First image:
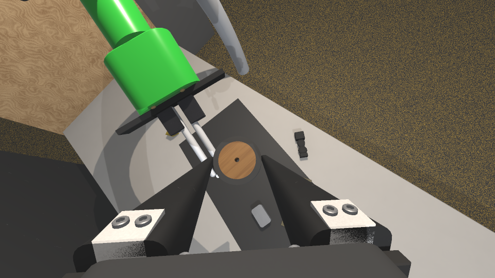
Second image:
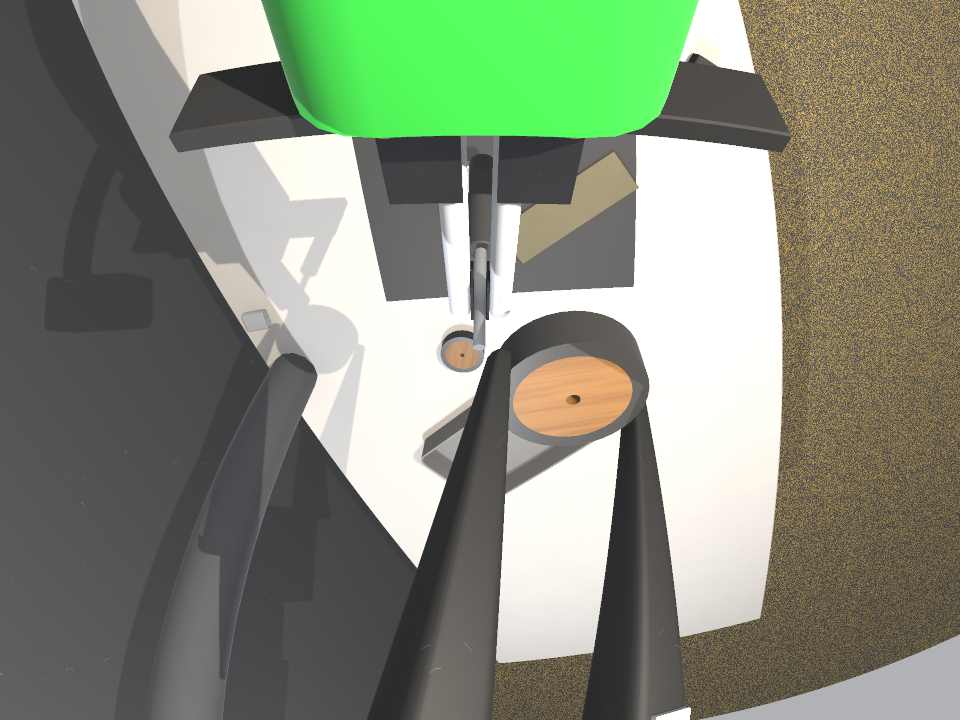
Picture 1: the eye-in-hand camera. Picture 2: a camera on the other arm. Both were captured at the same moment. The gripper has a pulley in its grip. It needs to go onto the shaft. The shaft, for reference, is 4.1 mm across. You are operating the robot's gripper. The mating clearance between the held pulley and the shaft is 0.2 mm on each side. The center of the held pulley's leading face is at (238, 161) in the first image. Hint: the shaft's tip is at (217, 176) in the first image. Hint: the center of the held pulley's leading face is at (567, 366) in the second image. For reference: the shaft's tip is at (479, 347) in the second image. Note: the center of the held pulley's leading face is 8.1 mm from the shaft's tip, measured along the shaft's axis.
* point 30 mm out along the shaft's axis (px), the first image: (214, 184)
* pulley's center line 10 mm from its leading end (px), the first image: (237, 160)
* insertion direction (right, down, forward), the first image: [-0.06, -0.06, 1.00]
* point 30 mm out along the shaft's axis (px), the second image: (477, 433)
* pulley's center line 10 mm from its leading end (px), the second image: (571, 389)
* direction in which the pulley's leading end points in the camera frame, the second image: [-0.02, -0.70, 0.71]
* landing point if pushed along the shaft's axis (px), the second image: (565, 344)
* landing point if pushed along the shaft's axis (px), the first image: (238, 160)
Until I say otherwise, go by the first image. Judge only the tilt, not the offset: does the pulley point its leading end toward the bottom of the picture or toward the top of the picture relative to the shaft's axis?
down
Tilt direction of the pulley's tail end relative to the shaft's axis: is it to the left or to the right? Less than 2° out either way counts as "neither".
left
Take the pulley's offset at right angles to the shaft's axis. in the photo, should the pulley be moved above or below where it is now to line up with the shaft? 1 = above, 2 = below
2
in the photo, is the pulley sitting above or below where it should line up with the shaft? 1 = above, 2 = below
1
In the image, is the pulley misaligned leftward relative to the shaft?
No
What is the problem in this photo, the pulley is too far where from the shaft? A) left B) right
B
